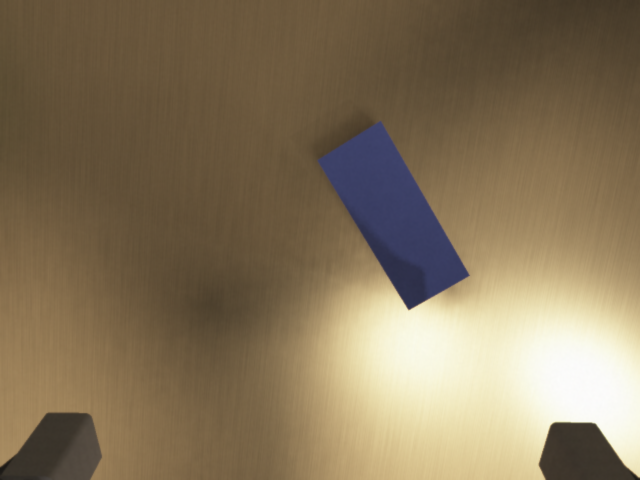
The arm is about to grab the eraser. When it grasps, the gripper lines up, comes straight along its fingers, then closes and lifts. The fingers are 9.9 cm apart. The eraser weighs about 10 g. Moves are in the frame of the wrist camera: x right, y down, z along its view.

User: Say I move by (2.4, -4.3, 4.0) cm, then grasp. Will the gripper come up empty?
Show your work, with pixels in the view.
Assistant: Open fingertips: (237, 242) and (559, 247)
Their height above the table: 0.5 cm
Way in: clear.
The fingers overlap it by 0.8 cm from their tips.
Width at the pads: 2.9 cm
Once gripped, the pads press on it head-on.
Weight: about 10 g
Center of mass: (392, 216)
The pads can hold that.
Answer: No
